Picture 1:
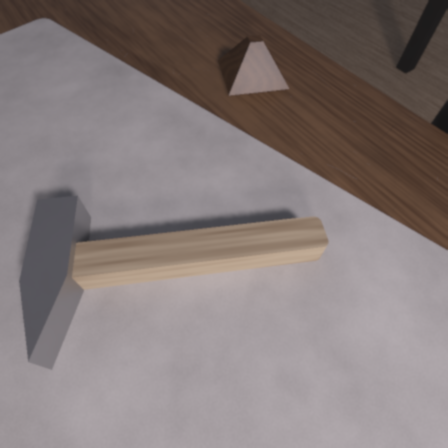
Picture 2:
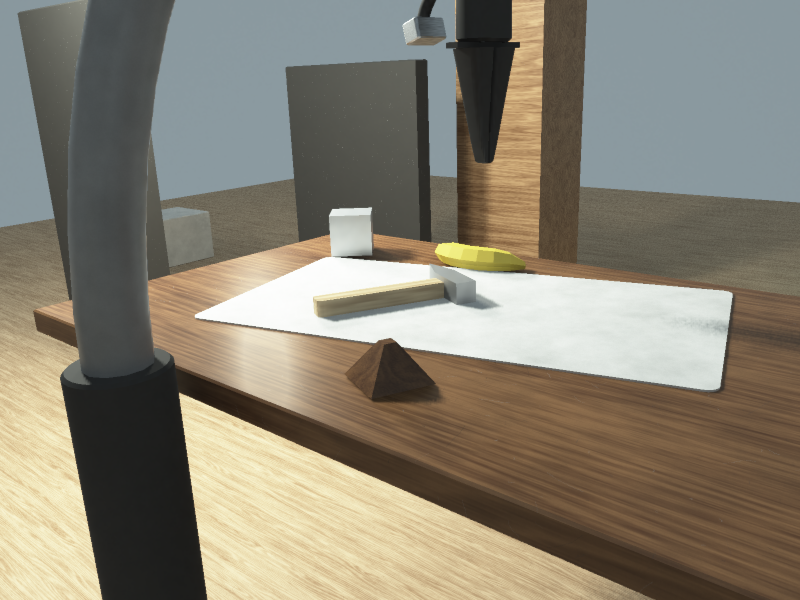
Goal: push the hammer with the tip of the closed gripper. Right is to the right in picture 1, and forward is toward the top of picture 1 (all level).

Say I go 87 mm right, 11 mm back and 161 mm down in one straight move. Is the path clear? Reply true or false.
false
